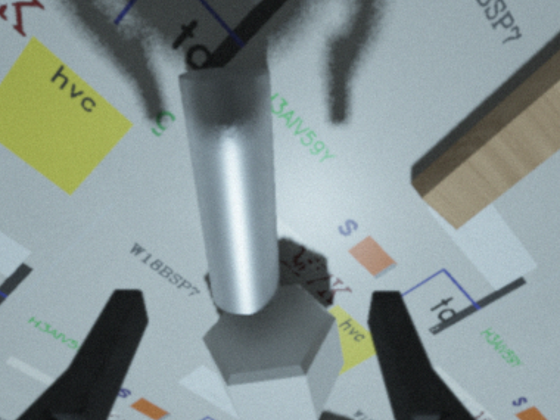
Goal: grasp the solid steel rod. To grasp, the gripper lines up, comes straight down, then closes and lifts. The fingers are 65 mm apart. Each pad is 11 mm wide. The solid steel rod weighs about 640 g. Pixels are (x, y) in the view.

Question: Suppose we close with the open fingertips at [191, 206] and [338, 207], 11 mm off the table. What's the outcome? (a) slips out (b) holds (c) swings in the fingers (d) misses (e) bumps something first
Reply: b
